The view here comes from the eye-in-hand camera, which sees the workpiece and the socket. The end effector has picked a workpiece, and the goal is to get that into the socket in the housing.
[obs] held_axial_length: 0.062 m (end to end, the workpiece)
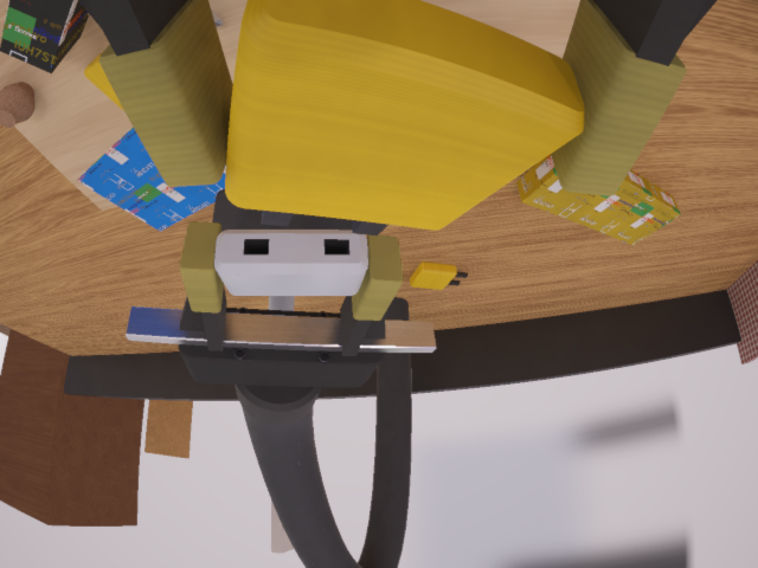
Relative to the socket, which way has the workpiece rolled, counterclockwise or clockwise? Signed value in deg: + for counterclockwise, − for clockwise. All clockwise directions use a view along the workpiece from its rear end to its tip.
-1
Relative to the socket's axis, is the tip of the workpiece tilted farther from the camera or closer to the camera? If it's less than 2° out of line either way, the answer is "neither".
farther
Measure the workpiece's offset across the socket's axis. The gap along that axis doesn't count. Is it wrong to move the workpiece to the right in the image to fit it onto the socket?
Yes
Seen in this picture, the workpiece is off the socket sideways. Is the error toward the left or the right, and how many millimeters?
Toward the right, 6 mm
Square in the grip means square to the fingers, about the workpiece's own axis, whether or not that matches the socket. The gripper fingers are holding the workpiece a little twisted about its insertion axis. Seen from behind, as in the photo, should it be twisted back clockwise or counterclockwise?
Clockwise
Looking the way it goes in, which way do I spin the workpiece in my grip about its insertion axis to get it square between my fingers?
Clockwise
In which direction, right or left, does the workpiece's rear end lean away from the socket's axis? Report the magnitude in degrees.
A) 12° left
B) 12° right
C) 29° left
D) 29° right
B
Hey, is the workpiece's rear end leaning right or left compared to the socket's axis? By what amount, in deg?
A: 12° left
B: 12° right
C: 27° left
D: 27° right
B
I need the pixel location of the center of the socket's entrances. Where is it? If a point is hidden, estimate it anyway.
(296, 246)
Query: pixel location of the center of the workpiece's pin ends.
(320, 222)
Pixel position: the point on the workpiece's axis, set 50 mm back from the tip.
(408, 93)
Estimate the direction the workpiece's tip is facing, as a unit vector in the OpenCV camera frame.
[-0.36, 0.22, 0.91]
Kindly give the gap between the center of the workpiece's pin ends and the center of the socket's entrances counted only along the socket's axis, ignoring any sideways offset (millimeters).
15 mm
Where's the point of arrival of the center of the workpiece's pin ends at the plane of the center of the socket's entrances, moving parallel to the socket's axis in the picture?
(319, 247)
